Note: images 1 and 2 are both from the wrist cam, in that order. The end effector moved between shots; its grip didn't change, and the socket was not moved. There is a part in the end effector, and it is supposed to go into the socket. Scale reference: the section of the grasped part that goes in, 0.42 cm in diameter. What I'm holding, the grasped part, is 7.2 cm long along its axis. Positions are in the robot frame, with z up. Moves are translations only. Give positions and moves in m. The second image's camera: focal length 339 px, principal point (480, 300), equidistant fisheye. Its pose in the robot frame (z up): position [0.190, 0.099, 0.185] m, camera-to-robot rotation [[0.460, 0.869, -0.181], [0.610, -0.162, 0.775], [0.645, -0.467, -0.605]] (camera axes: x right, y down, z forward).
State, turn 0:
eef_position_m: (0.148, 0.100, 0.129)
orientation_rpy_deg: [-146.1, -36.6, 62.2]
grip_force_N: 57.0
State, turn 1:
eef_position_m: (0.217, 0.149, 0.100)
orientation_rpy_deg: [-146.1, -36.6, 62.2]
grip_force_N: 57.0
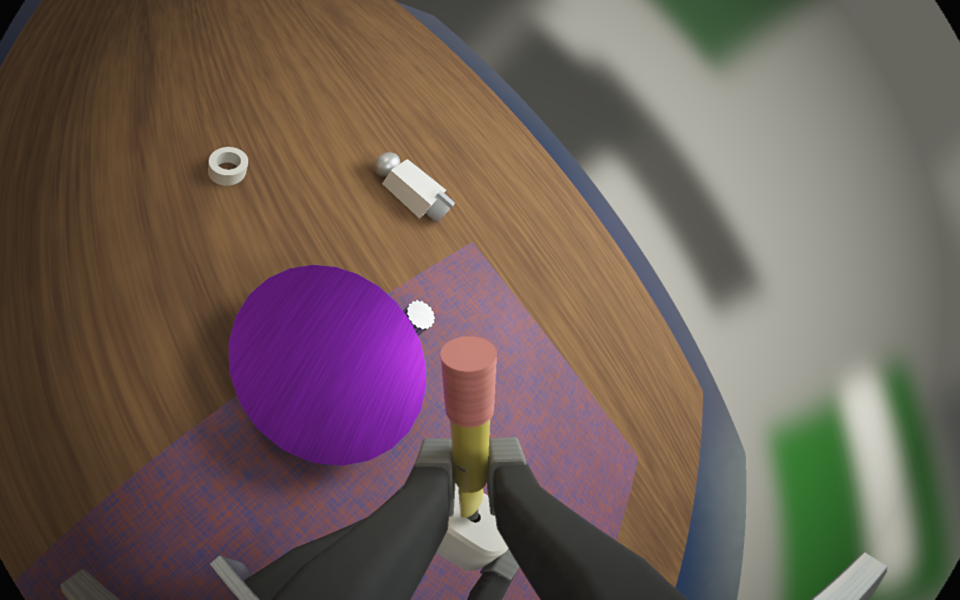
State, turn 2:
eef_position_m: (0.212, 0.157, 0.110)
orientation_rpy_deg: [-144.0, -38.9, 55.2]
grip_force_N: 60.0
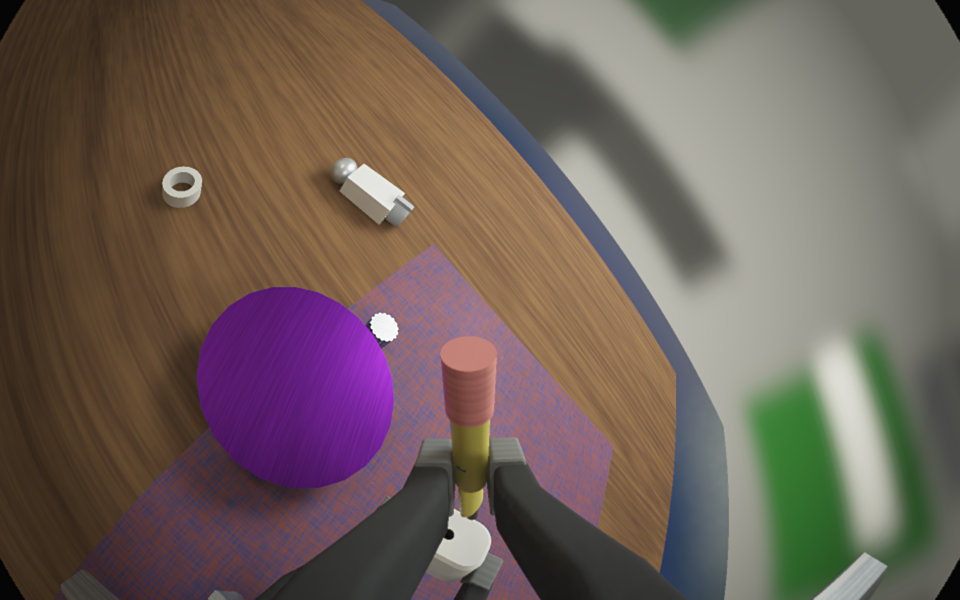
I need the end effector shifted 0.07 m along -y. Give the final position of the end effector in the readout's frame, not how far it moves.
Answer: (0.212, 0.087, 0.110)

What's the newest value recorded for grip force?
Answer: 60.0 N
